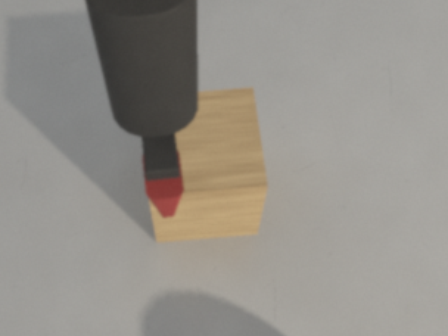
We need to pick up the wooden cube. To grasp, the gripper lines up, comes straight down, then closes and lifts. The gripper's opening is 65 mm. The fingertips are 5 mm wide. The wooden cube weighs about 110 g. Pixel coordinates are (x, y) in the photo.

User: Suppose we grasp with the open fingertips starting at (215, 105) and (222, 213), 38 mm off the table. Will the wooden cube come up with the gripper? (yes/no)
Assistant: yes
